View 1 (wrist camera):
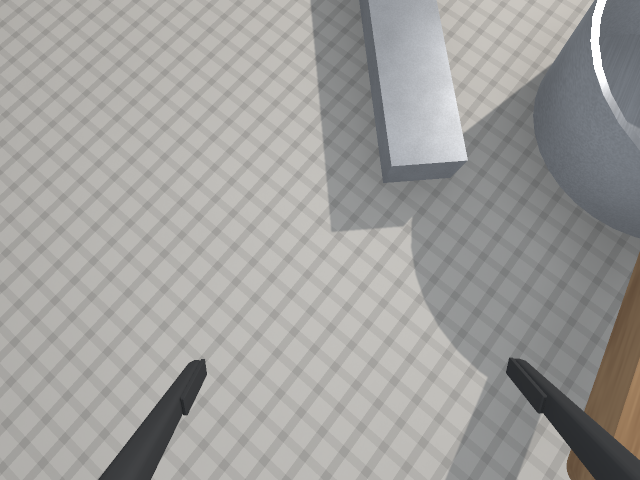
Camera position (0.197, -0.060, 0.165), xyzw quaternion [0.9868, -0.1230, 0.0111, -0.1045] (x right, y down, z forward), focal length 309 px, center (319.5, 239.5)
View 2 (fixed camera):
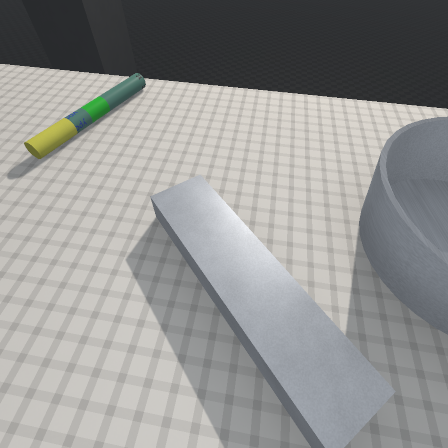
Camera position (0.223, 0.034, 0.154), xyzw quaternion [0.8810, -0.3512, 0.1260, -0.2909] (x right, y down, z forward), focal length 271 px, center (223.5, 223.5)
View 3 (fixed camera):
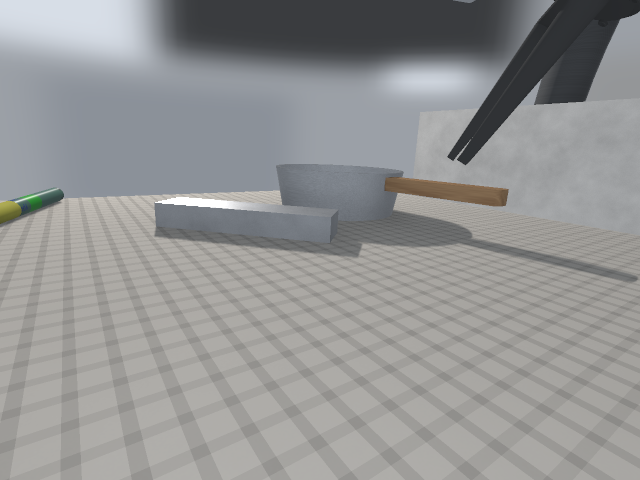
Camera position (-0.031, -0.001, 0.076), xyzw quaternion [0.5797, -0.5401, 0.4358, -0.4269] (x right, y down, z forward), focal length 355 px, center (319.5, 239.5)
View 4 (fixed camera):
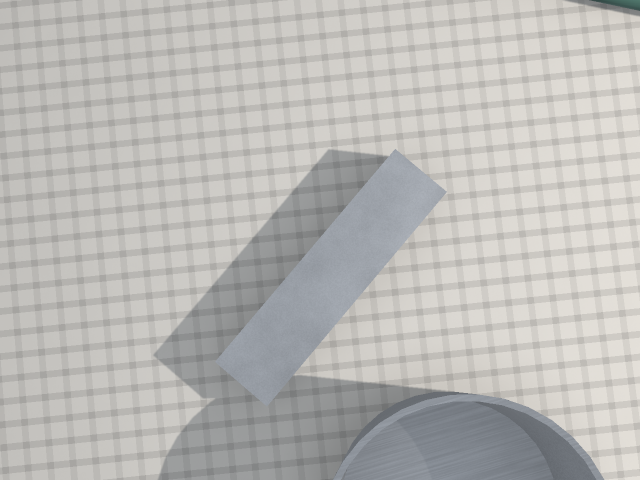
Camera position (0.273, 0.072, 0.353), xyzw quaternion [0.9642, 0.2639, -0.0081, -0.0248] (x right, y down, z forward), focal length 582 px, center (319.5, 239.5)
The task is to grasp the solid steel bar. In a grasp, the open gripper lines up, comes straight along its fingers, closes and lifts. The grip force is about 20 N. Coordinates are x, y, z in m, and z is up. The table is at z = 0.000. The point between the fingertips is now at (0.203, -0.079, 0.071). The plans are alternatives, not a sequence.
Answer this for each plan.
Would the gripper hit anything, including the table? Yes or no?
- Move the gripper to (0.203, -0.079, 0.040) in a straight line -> No
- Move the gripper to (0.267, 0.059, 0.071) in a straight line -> No
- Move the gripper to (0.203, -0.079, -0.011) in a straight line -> Yes
